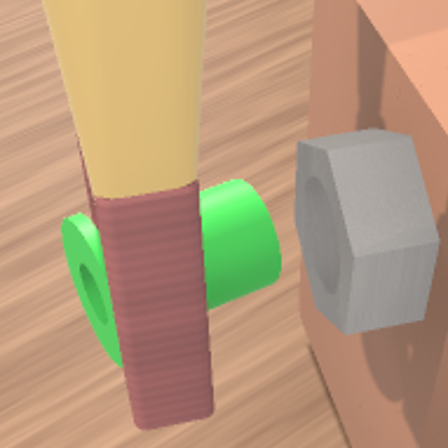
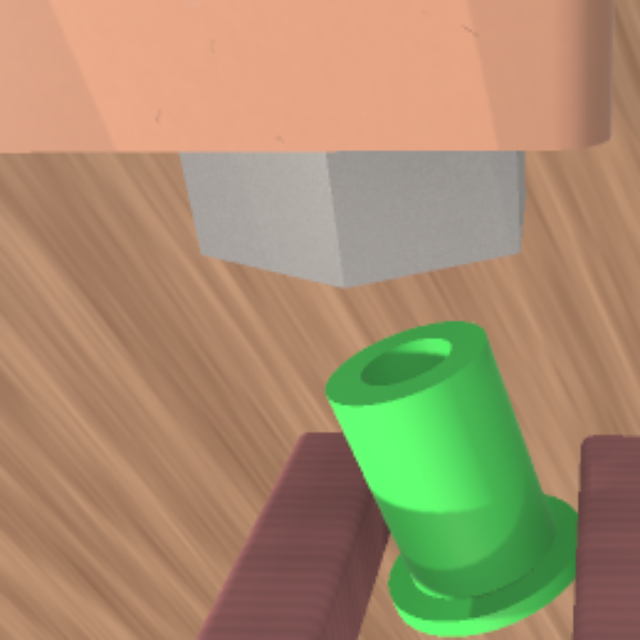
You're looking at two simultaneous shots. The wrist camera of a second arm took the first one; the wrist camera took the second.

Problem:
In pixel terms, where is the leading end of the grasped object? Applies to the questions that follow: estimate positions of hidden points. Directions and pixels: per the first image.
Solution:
(252, 232)
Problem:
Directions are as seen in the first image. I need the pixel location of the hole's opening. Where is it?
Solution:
(320, 236)
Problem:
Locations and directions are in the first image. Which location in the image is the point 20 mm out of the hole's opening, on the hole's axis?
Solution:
(191, 260)
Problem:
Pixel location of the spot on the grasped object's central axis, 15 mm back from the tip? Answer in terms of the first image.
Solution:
(159, 268)
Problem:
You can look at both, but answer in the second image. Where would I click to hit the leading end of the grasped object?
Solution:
(405, 361)
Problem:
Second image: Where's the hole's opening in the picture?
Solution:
(375, 224)
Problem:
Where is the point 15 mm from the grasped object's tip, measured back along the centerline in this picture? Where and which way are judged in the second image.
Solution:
(459, 491)
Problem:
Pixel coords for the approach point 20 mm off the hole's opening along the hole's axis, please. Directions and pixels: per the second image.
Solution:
(397, 416)
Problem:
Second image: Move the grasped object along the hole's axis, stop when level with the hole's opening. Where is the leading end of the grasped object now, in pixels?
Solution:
(393, 243)
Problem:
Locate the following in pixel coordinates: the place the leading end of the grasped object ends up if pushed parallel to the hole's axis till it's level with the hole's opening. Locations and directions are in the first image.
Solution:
(327, 218)
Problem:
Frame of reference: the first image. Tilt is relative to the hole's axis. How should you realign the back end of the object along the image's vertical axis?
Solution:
Tilt it up
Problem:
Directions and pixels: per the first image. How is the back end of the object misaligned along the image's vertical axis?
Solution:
Tilted down
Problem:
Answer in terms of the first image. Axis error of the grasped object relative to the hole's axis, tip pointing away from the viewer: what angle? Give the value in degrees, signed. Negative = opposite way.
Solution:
12
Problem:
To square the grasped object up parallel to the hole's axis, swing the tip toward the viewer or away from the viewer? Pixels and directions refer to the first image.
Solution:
toward
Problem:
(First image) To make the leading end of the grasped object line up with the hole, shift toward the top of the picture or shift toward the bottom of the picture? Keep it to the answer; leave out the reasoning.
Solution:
down
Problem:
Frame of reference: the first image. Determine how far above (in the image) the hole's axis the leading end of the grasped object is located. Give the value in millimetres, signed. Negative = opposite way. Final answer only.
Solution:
2
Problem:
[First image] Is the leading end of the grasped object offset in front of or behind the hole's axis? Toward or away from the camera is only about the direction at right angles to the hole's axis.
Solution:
in front
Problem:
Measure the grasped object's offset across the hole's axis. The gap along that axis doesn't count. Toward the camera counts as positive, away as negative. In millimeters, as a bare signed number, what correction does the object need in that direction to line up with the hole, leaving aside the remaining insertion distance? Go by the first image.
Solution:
-5
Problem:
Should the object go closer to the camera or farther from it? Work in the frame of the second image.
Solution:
Farther
